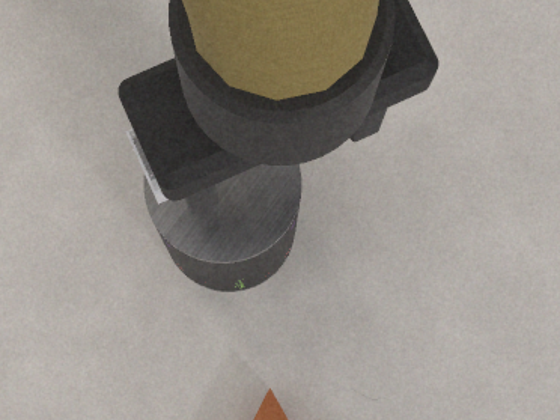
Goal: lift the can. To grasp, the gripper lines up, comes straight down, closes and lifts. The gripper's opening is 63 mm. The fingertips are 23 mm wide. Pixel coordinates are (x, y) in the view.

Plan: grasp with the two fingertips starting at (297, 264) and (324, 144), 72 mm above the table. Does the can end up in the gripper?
No
